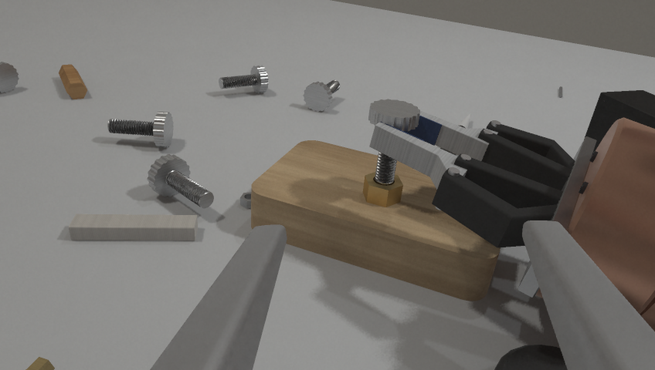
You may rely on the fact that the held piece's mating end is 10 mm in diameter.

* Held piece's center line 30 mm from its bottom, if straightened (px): x=392, y=125
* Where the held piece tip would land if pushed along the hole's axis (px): x=384, y=180
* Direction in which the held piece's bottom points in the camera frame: [-0.08, 0.86, 0.50]
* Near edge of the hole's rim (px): x=383, y=185
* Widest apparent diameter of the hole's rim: 22 px
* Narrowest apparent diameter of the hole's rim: 10 px
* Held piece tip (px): x=384, y=179
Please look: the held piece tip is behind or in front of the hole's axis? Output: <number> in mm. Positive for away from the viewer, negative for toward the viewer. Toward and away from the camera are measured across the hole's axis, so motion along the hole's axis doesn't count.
0.1
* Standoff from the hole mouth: 0.1 mm
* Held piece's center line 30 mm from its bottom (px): x=392, y=125
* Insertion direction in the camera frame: [-0.08, 0.86, 0.50]
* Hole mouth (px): x=383, y=180
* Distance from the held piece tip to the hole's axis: 0.1 mm
